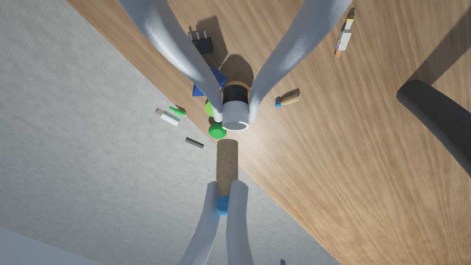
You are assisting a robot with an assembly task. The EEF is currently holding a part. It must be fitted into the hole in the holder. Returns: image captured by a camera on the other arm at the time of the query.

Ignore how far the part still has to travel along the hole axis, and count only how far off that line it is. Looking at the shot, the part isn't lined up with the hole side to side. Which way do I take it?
Right
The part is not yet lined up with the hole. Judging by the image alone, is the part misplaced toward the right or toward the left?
Toward the left
